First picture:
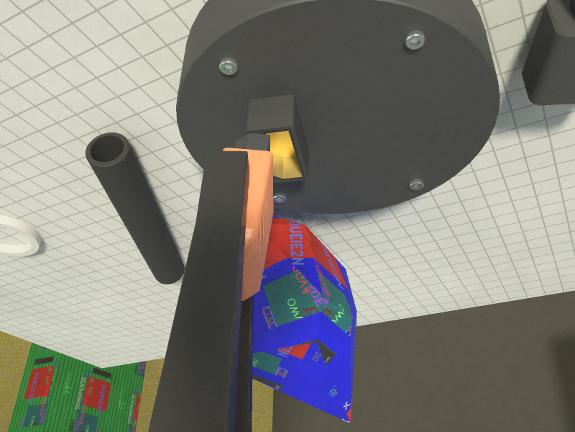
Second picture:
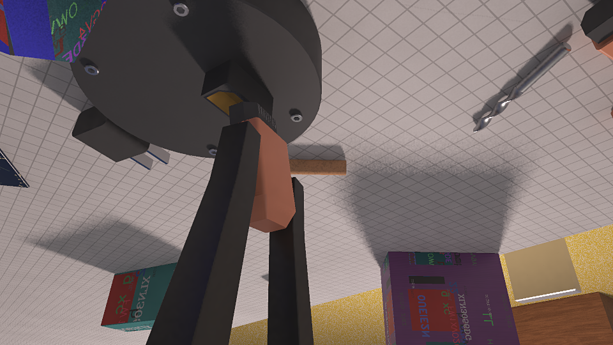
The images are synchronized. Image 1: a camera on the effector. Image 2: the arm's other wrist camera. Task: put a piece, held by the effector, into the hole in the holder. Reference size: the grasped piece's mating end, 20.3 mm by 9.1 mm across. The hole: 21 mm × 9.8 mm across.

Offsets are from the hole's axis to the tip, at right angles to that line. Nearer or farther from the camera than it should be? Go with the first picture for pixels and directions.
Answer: nearer

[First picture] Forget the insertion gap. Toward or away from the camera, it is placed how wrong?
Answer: Too much toward the camera

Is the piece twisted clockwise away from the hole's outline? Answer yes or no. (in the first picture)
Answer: Yes

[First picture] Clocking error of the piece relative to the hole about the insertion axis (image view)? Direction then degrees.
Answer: CW 12 deg

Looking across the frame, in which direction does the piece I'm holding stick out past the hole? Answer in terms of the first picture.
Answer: To the left.

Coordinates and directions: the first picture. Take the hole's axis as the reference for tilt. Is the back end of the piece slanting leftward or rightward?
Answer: It slants leftward.

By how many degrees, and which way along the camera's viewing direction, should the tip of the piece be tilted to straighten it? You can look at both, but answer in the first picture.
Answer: 11° toward the camera
